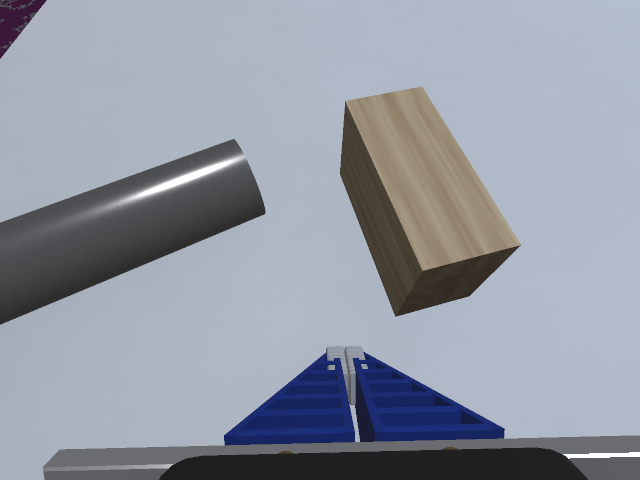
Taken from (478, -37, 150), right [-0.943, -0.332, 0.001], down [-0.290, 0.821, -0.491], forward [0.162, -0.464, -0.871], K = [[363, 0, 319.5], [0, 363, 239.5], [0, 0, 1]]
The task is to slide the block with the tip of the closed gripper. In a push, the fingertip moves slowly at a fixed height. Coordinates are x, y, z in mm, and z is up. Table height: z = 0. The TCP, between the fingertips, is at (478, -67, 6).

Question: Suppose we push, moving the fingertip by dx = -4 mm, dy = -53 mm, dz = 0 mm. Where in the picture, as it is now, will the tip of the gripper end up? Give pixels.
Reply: (388, 248)

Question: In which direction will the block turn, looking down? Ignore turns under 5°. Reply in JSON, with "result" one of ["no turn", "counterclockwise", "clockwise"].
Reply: {"result": "counterclockwise"}
